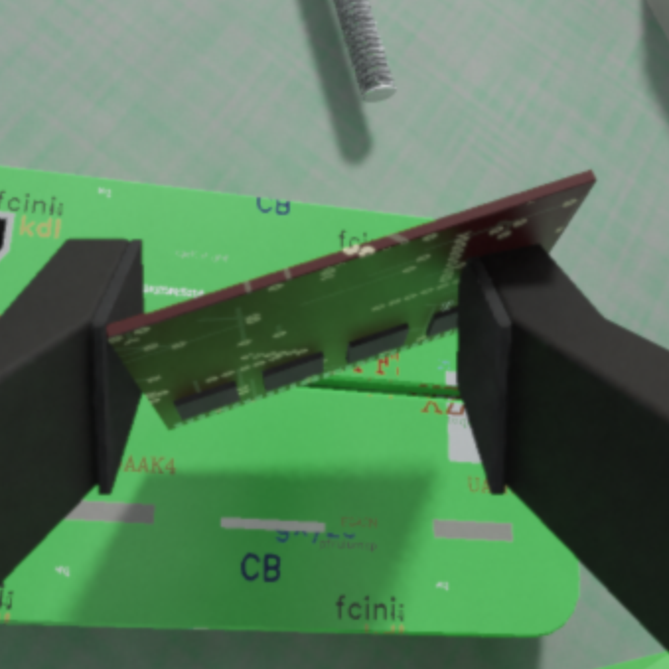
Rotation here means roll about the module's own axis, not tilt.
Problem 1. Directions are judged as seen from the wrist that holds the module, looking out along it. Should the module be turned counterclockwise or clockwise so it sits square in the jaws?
clockwise
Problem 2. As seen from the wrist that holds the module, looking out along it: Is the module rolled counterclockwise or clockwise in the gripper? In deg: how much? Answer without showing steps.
18.5° counterclockwise
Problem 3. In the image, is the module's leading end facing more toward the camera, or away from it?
away
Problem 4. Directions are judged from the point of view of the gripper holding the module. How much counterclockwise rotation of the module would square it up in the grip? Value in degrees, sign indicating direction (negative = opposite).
-18.5
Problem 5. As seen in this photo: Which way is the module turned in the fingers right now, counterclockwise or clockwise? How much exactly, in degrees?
18.5° counterclockwise
